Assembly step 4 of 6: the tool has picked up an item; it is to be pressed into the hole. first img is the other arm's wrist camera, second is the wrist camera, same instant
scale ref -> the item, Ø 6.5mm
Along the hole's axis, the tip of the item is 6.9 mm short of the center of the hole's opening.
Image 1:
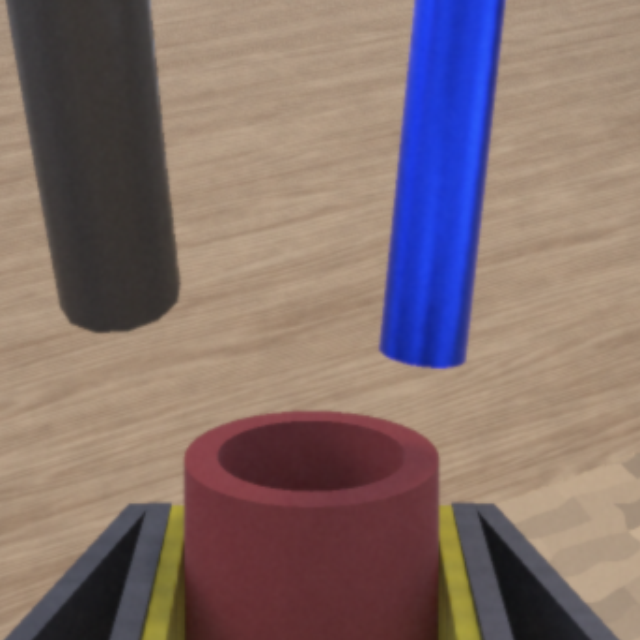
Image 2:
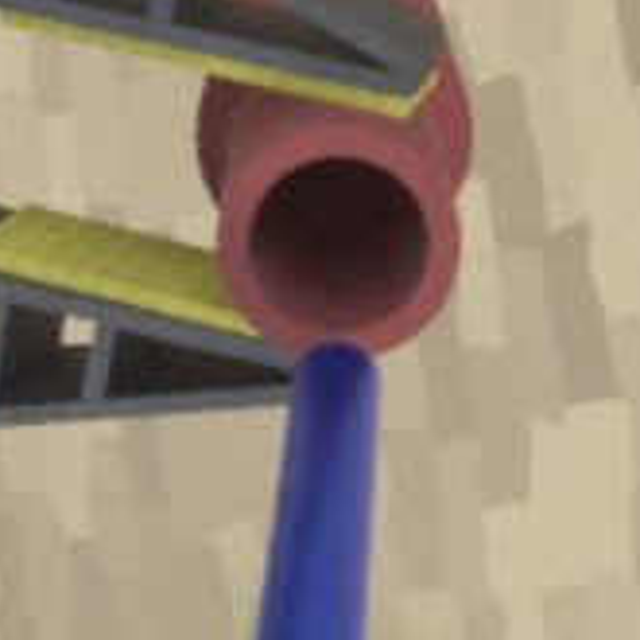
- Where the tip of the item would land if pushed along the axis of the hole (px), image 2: (336, 350)
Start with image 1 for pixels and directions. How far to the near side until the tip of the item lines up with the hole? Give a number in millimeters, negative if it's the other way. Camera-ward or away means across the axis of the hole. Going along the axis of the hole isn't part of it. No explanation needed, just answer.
1.9
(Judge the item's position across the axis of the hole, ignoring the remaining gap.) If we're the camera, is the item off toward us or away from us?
away from us
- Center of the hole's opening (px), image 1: (311, 452)
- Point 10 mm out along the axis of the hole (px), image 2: (340, 285)
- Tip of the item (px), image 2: (337, 382)
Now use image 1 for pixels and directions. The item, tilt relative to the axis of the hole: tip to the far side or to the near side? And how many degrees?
2 degrees to the far side
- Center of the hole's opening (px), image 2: (338, 245)
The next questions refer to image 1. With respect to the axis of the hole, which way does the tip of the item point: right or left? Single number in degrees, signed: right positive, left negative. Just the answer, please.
-6
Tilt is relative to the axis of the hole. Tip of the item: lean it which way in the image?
Right
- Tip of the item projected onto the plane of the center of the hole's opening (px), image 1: (421, 445)
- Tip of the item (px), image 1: (422, 353)
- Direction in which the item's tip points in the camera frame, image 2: [0.11, -0.35, 0.93]
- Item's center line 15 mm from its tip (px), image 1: (443, 152)
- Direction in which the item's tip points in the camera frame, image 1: [-0.09, 0.99, 0.09]
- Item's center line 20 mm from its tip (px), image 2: (323, 515)
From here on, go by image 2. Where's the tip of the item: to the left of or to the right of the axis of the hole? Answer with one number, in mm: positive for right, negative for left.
-0.5
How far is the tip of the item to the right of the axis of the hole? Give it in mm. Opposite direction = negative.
-0.5
